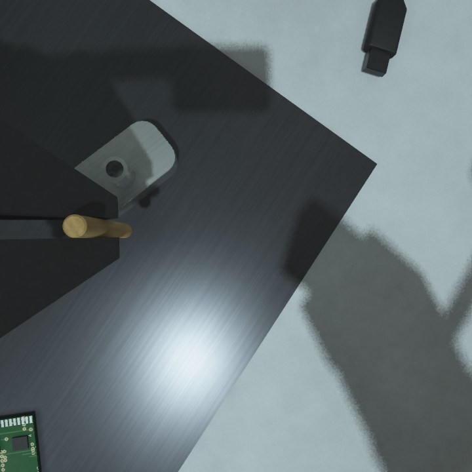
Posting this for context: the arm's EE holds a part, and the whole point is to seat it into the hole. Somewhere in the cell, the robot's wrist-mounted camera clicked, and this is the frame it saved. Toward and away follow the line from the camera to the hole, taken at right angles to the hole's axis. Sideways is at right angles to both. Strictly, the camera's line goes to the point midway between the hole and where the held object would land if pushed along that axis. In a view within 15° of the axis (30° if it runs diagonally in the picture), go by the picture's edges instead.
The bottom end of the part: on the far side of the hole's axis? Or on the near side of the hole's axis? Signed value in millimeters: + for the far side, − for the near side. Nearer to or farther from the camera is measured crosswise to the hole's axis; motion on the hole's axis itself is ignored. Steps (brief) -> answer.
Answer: Tip at [124, 230], hole at [114, 169]
Gap along the axis ≈ 6.1 mm
Pushed straight in, it lands at [128, 231]
Its miss has a component of 37.9 px to the near side
Scale that way ≈ 2.31 px/mm
Offset = 37.9 / 2.31 = 16.4 mm
=> -16.4
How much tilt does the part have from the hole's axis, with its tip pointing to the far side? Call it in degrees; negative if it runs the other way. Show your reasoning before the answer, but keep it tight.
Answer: If it were straight, the part would be seen about 13° from end-on
It's seen about 14° from end-on
Its tail end leans 14 - 13 = 1° to the far side, so its tip points to the near side
=> -1
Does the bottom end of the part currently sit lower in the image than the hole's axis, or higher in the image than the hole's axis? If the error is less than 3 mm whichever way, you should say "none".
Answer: Lower
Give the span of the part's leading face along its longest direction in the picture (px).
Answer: 12
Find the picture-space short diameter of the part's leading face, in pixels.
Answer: 12
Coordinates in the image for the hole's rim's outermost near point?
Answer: [122, 172]
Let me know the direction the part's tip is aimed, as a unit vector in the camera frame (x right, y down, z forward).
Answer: [-0.09, 0.01, 1.00]
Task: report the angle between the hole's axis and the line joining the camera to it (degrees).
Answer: 18
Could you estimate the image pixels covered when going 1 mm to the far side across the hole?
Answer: 2.3
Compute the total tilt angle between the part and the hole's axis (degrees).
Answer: 0
